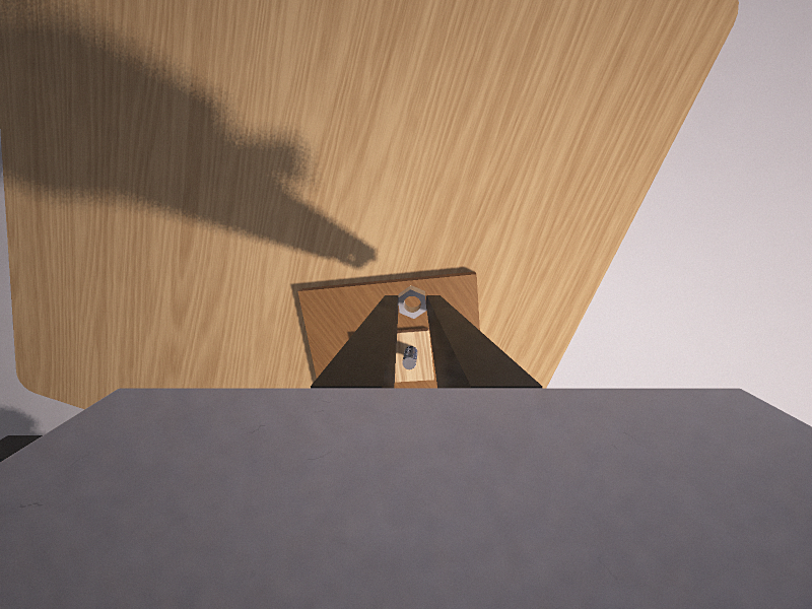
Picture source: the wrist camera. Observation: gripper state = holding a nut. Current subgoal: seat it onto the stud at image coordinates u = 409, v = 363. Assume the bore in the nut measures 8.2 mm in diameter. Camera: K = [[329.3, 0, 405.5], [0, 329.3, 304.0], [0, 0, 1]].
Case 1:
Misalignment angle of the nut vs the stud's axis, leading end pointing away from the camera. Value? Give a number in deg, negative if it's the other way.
-4
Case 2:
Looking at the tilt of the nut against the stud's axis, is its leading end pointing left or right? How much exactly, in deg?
Left, 3 degrees
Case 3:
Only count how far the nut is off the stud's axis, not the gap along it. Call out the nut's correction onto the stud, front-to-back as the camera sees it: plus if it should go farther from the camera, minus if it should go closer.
+40 mm
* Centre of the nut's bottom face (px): (412, 299)
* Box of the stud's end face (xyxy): [402, 357, 415, 369]
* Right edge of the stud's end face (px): (415, 365)
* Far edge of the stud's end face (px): (407, 369)
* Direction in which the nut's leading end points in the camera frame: [0.06, -0.36, 0.93]
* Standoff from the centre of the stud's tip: 11 mm
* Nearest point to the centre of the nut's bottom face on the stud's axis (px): (407, 373)
